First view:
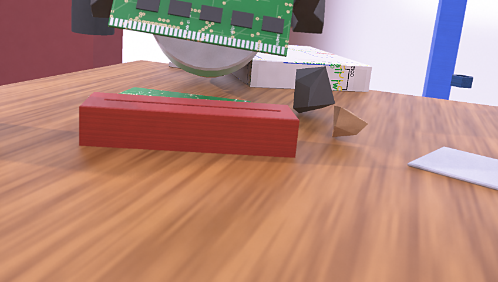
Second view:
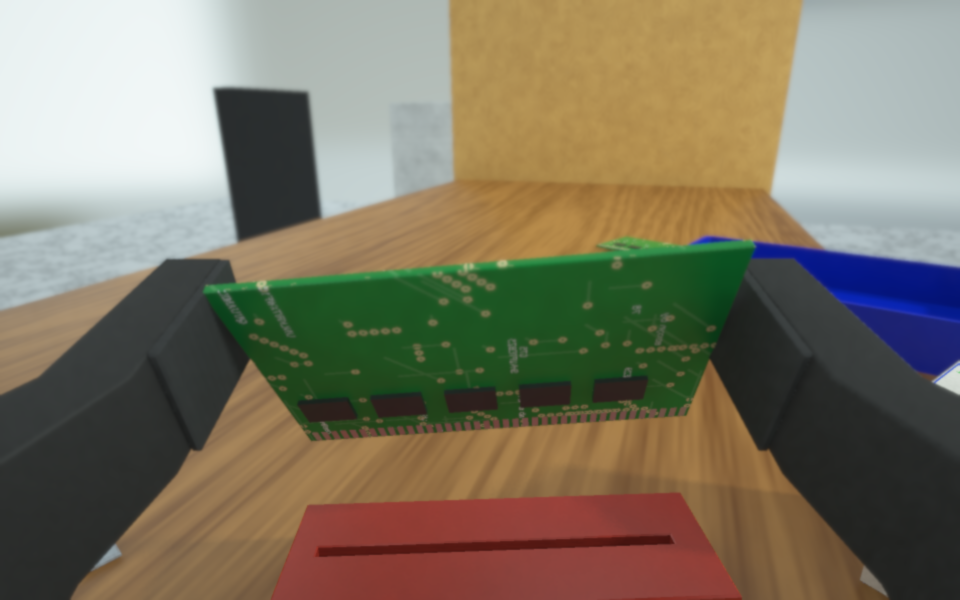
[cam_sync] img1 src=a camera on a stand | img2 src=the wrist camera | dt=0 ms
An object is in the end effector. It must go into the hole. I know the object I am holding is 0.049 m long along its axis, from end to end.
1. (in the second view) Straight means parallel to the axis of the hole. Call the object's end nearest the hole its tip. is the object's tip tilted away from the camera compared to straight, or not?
yes

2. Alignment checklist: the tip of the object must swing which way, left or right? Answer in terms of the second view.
left

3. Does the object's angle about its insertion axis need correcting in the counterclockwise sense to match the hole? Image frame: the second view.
Yes.

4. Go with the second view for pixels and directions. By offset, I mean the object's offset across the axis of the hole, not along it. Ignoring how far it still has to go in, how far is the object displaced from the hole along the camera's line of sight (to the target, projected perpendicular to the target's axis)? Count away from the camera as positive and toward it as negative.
+2.5 mm

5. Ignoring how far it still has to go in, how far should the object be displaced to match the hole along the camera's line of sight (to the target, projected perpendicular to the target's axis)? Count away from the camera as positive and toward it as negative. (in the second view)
-2.5 mm
